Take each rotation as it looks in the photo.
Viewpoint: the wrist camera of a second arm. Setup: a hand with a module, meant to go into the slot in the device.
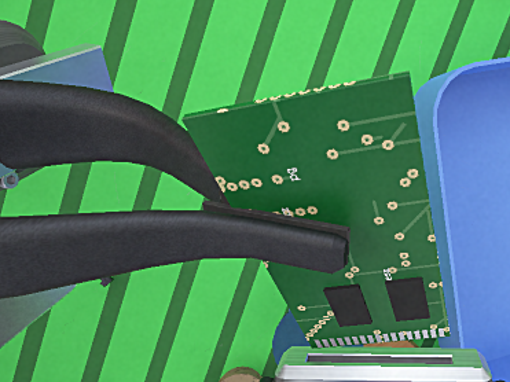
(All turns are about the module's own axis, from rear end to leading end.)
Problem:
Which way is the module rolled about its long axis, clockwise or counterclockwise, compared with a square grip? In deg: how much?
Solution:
7.6 degrees counterclockwise

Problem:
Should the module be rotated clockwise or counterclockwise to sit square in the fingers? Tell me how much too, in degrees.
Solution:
7.6 degrees clockwise
